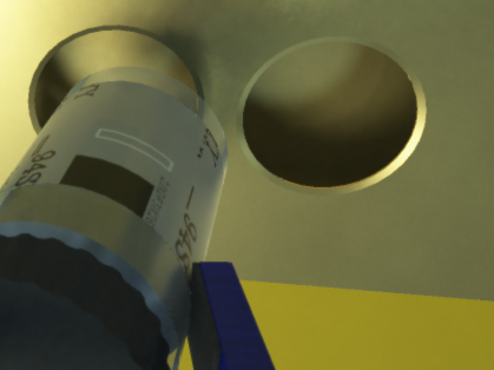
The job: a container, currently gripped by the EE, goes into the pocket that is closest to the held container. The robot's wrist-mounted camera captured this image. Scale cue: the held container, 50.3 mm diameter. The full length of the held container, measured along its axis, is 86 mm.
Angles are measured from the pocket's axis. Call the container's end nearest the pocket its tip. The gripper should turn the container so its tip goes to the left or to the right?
So the tip goes to the left.
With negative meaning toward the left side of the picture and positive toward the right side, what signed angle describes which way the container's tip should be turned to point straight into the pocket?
-15°
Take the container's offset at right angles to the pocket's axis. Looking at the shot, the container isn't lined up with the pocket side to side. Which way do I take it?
Left
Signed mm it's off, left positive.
-8 mm
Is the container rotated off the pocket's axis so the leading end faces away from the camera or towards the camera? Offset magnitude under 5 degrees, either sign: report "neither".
neither
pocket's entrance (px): (115, 106)
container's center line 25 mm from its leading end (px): (117, 191)
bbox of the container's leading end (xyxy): [64, 70, 221, 209]
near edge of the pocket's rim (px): (114, 31)
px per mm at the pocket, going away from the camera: 2.8
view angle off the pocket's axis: 29 degrees
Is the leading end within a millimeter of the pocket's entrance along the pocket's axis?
no
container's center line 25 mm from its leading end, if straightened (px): (141, 193)
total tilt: 15 degrees
